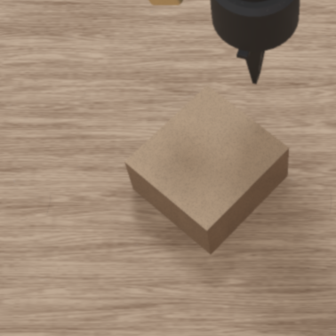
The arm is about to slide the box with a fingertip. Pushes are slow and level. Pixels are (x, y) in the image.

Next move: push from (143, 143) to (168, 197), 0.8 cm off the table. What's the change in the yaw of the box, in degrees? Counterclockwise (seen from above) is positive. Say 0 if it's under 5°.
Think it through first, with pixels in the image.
In the image, it goes mostly down.
The center of mass is at (208, 169). Projected to the push's height, it's at (210, 179).
The push's line passes left of the center of mass.
Pushing down, left of the center of mass, turns it counterclockwise.
Answer: 31
